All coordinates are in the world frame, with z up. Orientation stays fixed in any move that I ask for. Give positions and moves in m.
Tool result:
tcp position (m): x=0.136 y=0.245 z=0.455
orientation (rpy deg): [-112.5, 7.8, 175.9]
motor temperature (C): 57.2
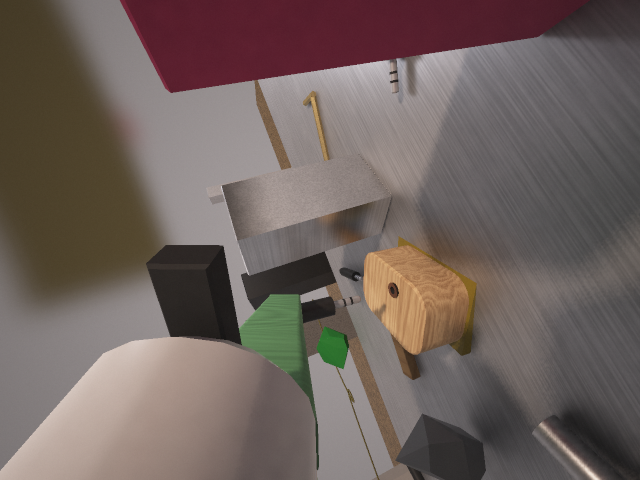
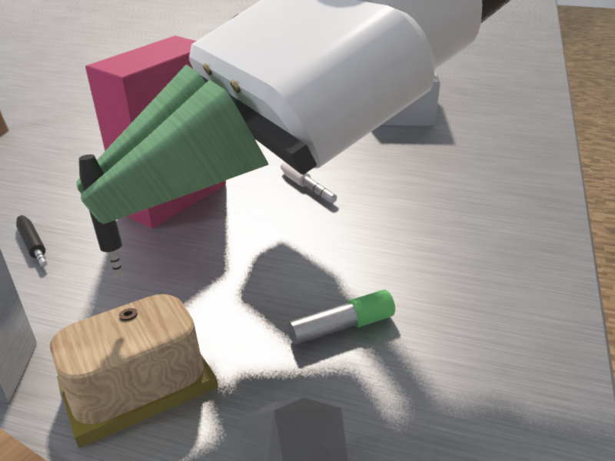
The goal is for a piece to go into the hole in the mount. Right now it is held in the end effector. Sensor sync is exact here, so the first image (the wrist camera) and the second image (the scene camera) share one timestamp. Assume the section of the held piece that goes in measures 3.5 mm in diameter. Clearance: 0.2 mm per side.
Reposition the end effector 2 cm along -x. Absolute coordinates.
x=0.116 y=0.245 z=0.455
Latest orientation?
[-112.5, 7.8, 175.9]
